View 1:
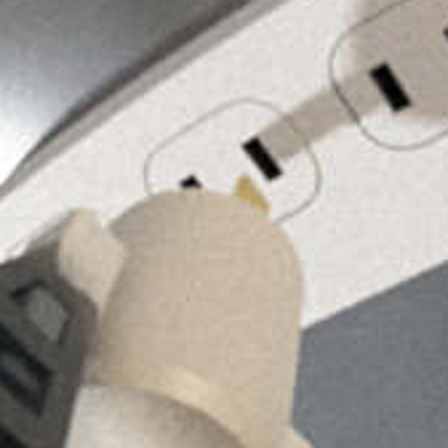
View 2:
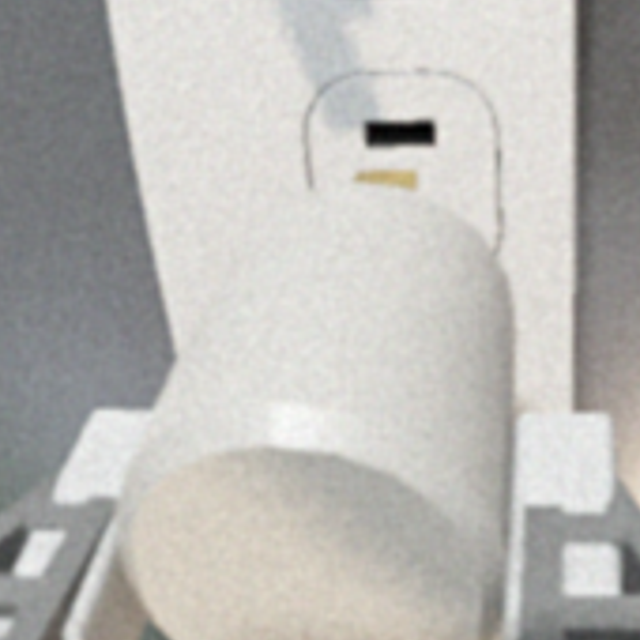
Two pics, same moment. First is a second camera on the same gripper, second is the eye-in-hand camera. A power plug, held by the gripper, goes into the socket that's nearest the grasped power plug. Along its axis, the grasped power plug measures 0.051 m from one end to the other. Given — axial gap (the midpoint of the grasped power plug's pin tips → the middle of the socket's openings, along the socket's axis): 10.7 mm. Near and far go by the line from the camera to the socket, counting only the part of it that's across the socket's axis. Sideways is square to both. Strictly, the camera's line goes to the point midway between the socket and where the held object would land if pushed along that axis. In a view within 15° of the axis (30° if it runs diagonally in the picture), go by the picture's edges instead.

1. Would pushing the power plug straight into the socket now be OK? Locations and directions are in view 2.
Yes. It's lined up and straight, so slide it straight in.
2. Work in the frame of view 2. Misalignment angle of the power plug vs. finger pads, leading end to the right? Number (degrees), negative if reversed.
-1.2
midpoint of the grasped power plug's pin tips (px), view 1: x=220, y=209
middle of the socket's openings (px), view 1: x=230, y=178
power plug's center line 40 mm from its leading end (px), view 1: x=159, y=396
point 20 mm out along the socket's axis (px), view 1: x=207, y=243
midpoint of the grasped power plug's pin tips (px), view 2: x=392, y=230
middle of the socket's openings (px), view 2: x=403, y=185
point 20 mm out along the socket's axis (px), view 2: x=380, y=271
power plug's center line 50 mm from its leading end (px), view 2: x=308, y=580
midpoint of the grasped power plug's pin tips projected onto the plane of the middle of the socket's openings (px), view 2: x=404, y=187
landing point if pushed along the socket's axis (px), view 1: x=231, y=177
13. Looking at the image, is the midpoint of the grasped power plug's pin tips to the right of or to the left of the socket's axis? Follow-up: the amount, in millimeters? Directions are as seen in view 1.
0 mm
